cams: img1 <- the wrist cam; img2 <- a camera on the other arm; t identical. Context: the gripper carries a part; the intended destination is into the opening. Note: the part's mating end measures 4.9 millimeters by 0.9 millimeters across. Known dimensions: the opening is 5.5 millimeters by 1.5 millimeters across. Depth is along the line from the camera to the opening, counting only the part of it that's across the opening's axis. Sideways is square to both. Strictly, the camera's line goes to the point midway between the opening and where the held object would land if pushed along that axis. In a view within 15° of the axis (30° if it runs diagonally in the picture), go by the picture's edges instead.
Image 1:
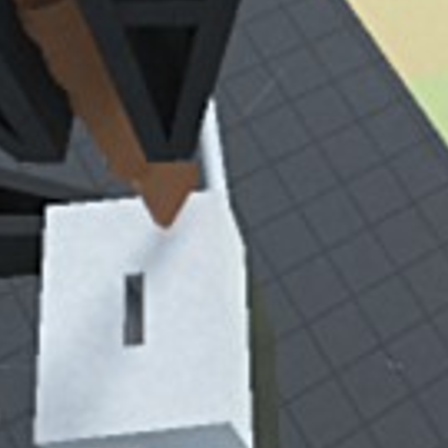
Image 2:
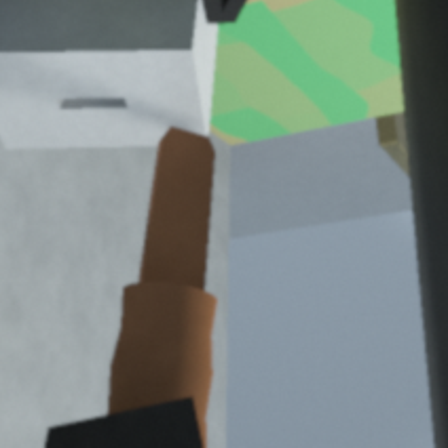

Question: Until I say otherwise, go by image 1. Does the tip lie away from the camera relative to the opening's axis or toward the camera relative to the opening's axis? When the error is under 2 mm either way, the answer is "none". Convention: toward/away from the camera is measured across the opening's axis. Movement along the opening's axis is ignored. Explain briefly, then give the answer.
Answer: Image 1: tip at x=179, y=205, opening at x=134, y=309
Image 2: tip at x=188, y=132, opening at x=92, y=103
Let g be the gap along the axis, d the offset away from image 1's camera, and s the offset to the right in image 1
s ≈ 6.7 mm
In image 1 it looks 4.2 mm out along the axis: 0.34 g + 0.93 d - 0.11 s = 4.2
In image 2 it looks 1.2 mm out along the axis: 0.84 g - 0.39 d + 0.37 s = 1.2
Solving: g = 0.8 mm, d = 5.0 mm
So: Away
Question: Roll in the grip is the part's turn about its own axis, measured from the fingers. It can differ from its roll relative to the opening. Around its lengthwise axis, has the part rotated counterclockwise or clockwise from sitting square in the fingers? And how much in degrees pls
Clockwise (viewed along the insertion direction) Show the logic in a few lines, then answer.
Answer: Across its tip, its midline runs from x=167, y=225 to x=191, y=186
Square in the fingers, that would run from x=177, y=227 to x=181, y=184
So it's rolled about 26° clockwise
So: Clockwise, 26°
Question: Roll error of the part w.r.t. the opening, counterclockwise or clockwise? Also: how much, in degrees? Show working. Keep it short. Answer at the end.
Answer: Across its tip, its midline runs from x=167, y=225 to x=191, y=186
Matched to the opening, that would run from x=179, y=227 to x=179, y=184
So it's rolled about 31° clockwise
So: Clockwise, 31°
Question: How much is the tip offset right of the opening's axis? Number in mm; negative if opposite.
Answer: +6.7
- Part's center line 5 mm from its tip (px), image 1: x=167, y=181
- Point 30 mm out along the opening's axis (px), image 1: x=9, y=145
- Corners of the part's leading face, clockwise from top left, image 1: x=187, y=184, x=194, y=187, x=171, y=226, x=164, y=223
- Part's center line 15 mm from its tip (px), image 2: x=167, y=325
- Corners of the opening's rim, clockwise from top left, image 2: x=55, y=98, x=124, y=97, x=127, y=108, x=60, y=109
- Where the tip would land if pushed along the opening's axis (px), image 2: x=189, y=125
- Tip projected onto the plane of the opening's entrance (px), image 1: x=181, y=208
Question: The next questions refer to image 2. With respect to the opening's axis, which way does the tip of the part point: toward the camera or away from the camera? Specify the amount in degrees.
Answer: 0°
